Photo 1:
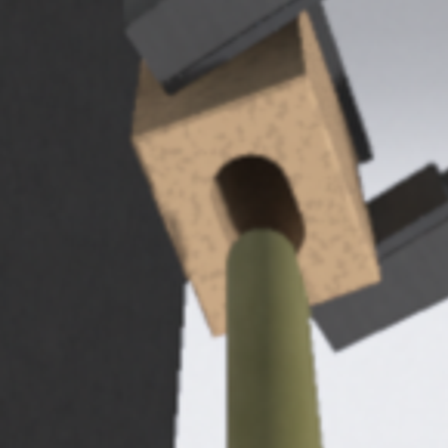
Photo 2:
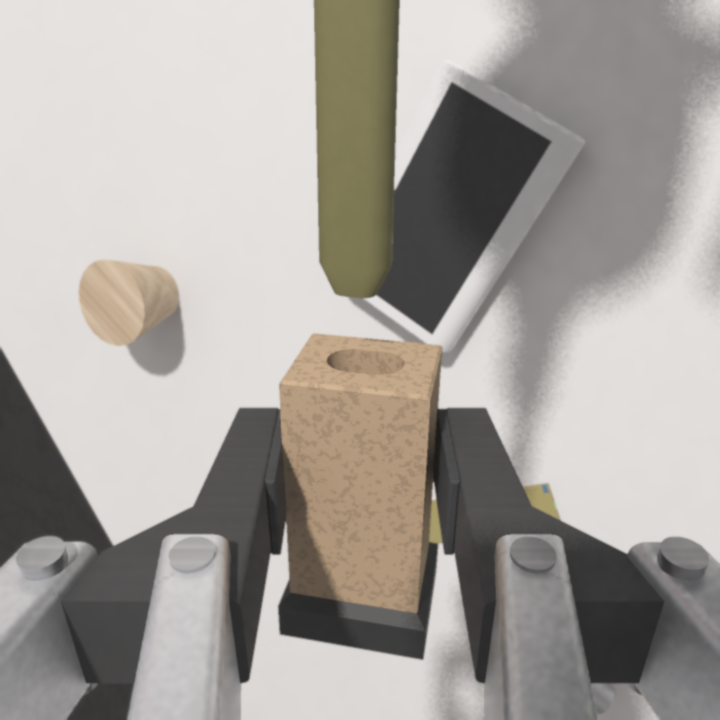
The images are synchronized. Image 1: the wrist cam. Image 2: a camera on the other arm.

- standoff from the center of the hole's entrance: 9.7 mm
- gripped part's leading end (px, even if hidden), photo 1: [266, 266]
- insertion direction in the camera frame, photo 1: [-0.01, -0.48, 0.87]
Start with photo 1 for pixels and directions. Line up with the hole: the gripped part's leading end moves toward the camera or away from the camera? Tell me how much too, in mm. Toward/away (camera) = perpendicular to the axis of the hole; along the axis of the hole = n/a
toward, 1.3 mm
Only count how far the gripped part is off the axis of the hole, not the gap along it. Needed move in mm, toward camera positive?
1.3 mm
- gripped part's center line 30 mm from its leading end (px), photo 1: [274, 419]
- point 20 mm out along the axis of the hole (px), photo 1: [262, 297]
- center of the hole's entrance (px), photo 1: [258, 212]
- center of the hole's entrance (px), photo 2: [365, 361]
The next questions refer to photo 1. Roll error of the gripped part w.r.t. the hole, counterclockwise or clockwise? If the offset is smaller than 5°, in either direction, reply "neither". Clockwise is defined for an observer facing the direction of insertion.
neither
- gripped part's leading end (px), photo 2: [355, 292]
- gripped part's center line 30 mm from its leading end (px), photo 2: [356, 32]
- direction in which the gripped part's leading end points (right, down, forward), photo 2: [-0.01, 0.90, 0.44]
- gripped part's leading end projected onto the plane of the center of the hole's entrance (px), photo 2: [355, 360]
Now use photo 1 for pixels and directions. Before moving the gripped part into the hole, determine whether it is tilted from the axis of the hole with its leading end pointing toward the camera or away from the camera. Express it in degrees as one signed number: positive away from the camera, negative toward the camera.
0.0
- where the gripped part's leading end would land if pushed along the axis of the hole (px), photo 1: [264, 227]
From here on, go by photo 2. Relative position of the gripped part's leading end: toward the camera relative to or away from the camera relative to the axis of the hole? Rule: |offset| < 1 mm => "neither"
neither
